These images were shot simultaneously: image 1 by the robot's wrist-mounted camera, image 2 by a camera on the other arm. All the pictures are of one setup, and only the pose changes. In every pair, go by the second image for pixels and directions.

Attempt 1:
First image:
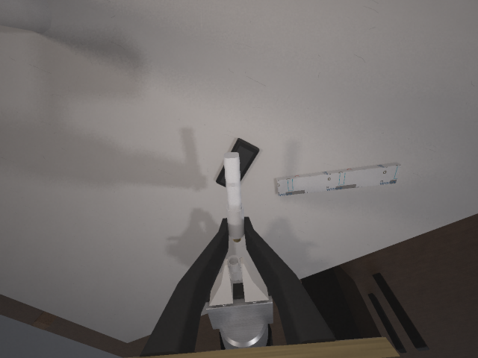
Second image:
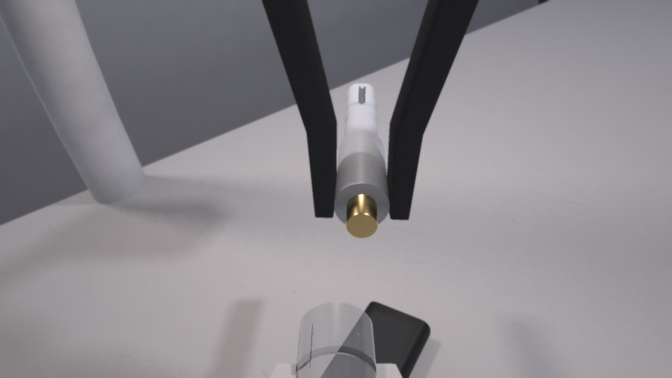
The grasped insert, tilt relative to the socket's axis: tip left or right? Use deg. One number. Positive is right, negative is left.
-3
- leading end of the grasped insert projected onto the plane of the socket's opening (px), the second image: (370, 325)

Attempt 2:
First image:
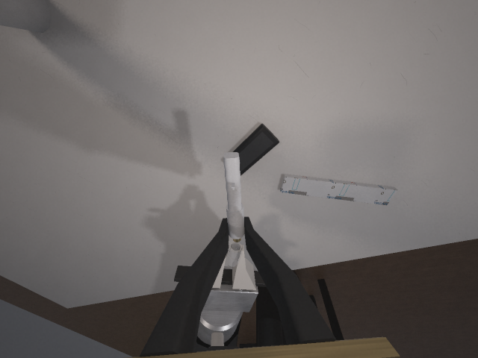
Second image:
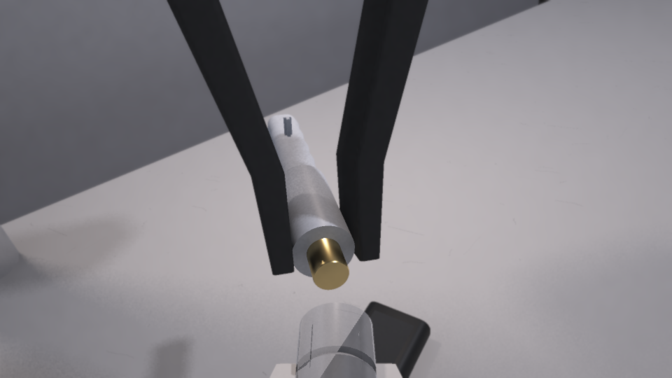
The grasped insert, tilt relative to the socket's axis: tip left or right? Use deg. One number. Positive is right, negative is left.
13
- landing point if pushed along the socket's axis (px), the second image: (331, 323)

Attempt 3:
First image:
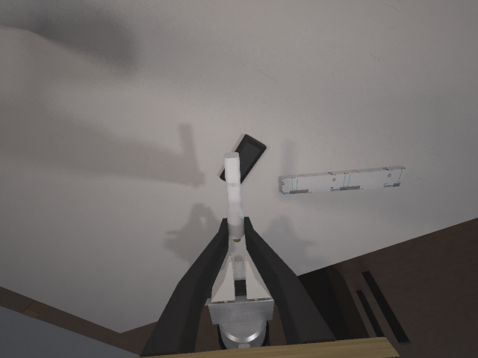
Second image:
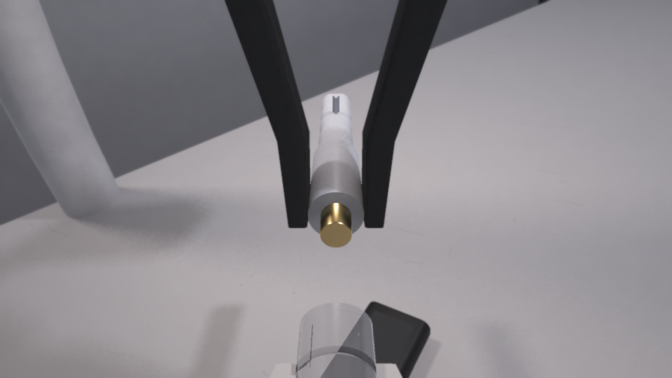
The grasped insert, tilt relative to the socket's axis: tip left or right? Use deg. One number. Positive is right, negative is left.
0
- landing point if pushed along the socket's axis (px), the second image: (336, 328)

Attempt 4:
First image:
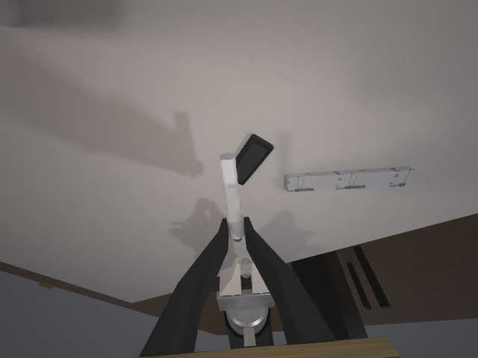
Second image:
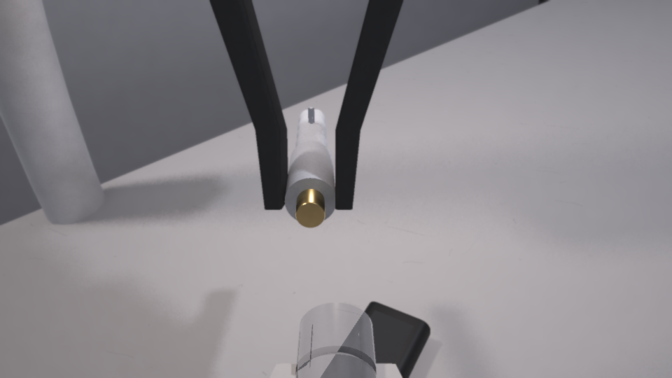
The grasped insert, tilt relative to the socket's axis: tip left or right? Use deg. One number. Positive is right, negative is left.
2
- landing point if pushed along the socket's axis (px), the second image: (300, 334)
